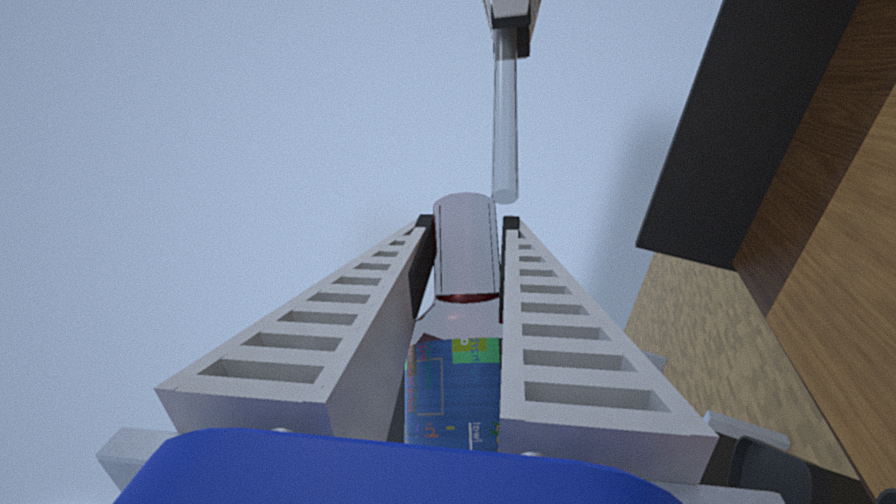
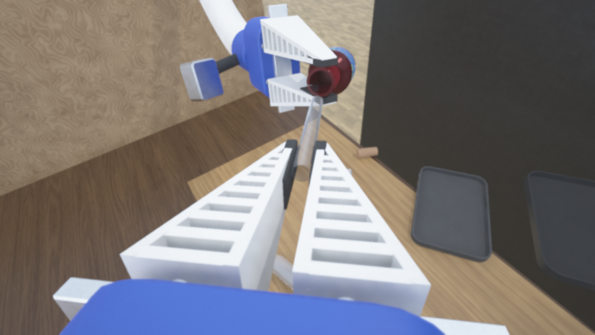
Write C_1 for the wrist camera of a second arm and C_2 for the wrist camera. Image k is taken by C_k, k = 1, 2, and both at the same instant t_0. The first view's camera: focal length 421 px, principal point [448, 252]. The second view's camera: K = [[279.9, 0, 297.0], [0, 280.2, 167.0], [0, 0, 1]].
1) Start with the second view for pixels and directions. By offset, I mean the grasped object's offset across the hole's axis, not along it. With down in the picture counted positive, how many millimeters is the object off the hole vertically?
13.8 mm
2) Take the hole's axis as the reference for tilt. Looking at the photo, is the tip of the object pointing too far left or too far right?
It's pointing too far left.
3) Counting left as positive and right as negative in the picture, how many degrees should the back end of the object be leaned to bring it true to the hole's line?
7°
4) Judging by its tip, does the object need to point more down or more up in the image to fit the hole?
down
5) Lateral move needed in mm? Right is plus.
1.7 mm
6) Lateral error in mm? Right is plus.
-1.7 mm
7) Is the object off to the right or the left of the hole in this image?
The left
